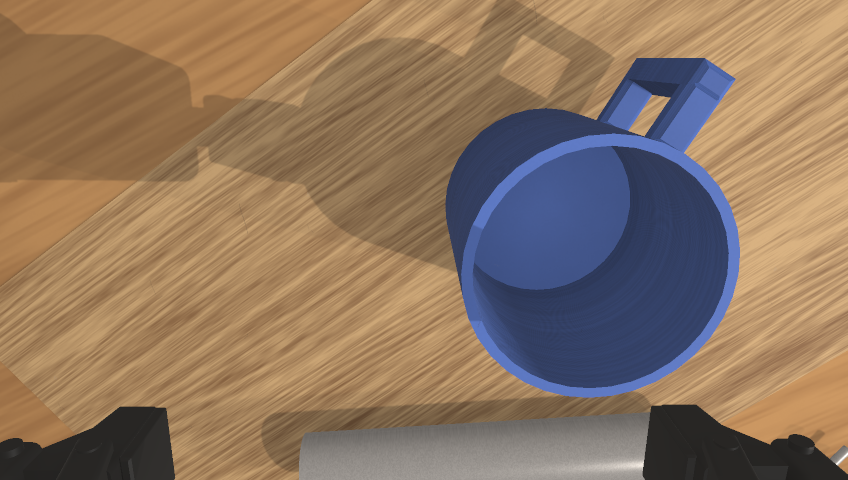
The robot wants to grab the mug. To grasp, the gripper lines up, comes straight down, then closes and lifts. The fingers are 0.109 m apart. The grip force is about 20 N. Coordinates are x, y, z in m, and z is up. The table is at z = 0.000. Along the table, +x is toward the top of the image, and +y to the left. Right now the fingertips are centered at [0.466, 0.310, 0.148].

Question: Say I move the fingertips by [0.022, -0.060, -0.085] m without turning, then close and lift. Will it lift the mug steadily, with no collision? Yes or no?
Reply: Yes

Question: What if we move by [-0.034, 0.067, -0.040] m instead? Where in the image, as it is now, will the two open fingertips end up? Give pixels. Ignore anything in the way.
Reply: [12, 461] and [370, 459]

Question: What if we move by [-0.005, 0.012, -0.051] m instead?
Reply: [197, 356] and [547, 356]

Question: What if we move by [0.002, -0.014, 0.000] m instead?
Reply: [232, 433] and [706, 431]

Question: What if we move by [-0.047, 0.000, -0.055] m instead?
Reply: [249, 465] and [572, 463]

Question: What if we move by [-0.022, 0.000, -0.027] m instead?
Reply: [216, 451] and [603, 449]

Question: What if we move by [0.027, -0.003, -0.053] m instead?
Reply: [237, 258] and [599, 258]
